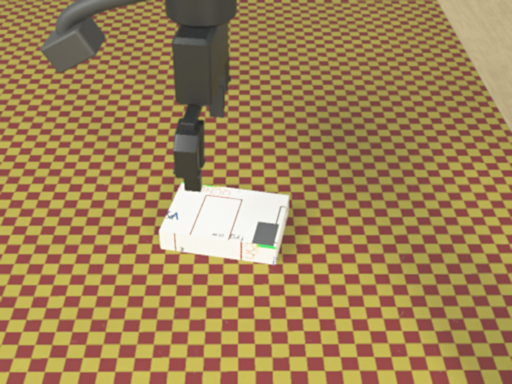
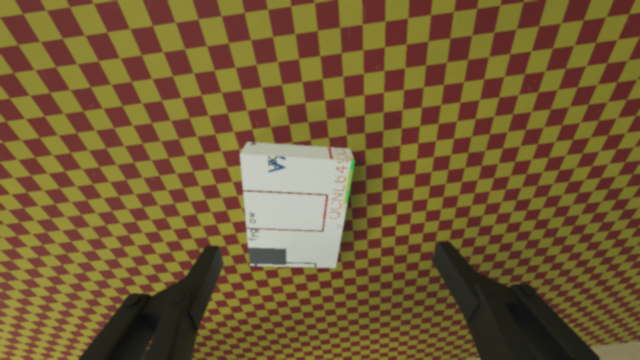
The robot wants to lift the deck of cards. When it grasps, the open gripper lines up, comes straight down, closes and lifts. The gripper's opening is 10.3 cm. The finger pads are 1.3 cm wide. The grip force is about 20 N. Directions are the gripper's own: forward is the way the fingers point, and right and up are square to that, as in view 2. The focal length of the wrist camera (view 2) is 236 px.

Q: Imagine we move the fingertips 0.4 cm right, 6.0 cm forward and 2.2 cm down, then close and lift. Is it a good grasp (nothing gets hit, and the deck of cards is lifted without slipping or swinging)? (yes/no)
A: no

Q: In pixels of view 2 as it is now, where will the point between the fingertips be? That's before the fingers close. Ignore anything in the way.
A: (328, 212)

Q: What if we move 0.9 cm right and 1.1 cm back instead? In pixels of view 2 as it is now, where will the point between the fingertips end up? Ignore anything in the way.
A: (351, 271)

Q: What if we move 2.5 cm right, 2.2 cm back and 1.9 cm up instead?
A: (405, 262)

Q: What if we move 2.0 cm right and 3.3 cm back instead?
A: (392, 322)

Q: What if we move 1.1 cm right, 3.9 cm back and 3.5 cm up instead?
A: (387, 272)

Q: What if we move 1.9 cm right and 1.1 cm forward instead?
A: (364, 236)

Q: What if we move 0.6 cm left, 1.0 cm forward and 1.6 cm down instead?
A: (317, 260)

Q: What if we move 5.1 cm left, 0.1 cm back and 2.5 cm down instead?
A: (232, 290)

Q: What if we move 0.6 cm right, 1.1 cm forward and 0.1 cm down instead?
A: (339, 238)
